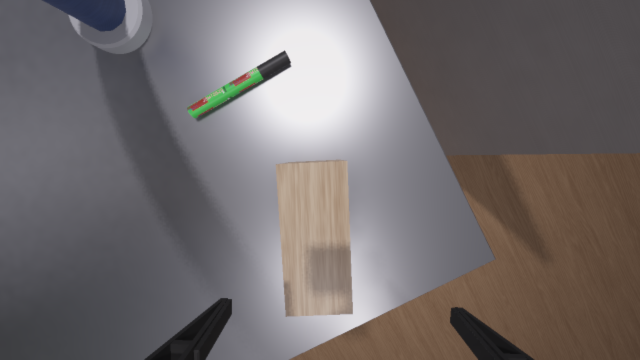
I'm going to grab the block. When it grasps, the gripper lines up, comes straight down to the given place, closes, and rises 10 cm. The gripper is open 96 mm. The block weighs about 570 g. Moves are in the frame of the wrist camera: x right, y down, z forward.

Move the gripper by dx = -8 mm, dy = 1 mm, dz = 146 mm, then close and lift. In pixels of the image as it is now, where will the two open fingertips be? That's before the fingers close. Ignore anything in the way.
(274, 234) and (367, 237)

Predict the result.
It's held firmly, and lifts cleanly.

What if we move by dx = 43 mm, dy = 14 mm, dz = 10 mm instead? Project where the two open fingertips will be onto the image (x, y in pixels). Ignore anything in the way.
(328, 324) and (527, 332)

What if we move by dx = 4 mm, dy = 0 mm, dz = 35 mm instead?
(261, 275) and (424, 281)
